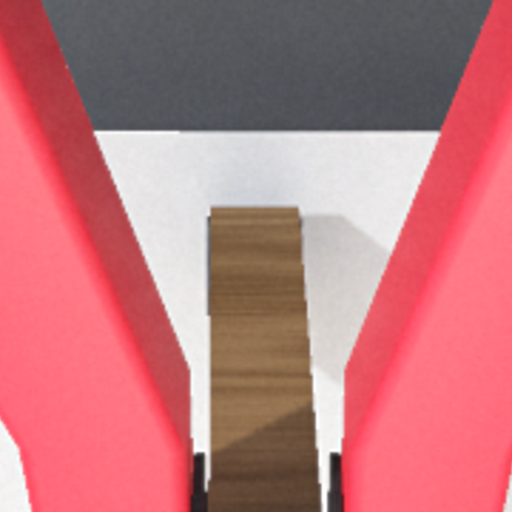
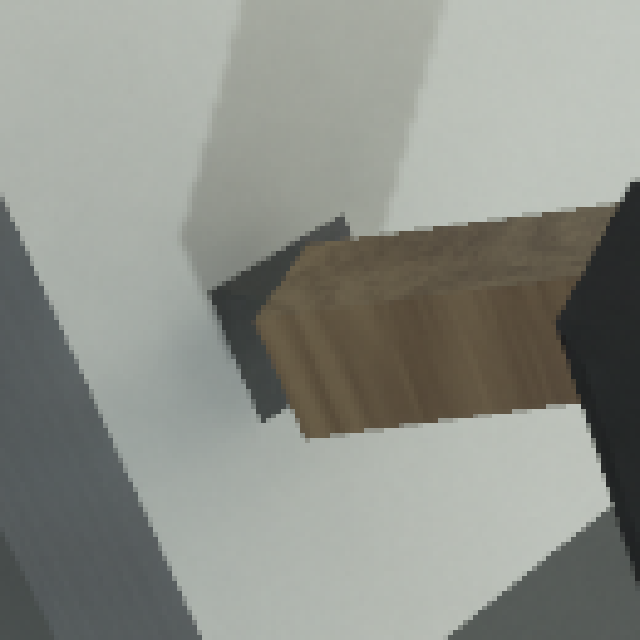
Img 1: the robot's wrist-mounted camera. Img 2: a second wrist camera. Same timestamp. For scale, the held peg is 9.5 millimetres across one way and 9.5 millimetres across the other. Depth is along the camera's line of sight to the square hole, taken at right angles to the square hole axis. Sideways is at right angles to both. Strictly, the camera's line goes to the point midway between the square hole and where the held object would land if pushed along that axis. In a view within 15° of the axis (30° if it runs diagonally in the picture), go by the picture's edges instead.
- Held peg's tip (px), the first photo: (254, 246)
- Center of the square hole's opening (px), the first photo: (254, 266)
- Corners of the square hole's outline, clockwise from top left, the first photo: (206, 216), (303, 217), (302, 316), (206, 315)
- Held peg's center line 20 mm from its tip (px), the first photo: (257, 343)
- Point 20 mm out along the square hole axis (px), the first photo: (253, 248)
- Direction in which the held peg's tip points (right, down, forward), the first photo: [-0.02, -0.67, 0.74]
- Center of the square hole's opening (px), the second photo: (302, 317)
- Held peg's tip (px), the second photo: (306, 340)
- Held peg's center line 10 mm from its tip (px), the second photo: (453, 320)
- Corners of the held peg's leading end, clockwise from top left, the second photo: (307, 244), (353, 359), (304, 440), (253, 320)
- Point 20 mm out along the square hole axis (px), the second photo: (502, 381)
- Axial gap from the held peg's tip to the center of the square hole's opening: 0.28 cm
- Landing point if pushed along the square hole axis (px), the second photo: (279, 332)
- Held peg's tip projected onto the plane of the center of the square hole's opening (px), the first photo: (254, 249)
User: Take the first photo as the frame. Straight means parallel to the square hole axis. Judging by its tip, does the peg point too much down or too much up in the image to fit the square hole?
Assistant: up
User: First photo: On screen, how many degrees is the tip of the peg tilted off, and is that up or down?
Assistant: 33°, up
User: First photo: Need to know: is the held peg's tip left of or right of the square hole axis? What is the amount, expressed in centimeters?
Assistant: 0.00 cm
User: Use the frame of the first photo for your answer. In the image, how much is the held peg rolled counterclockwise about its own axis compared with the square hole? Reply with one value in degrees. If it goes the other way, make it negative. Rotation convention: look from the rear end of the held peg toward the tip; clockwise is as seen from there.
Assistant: 0
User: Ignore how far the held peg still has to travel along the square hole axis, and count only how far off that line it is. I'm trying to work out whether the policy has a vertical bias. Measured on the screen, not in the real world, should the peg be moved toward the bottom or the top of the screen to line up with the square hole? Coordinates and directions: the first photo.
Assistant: Bottom
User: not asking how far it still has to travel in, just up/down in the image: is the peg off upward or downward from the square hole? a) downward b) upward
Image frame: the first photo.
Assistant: b
